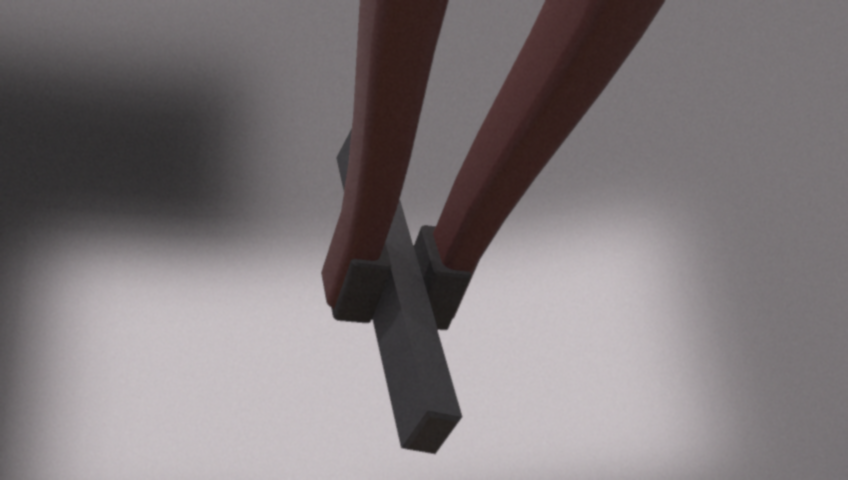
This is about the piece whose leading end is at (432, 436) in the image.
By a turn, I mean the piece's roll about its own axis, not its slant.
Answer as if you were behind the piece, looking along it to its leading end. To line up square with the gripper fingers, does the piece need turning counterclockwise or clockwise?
Clockwise
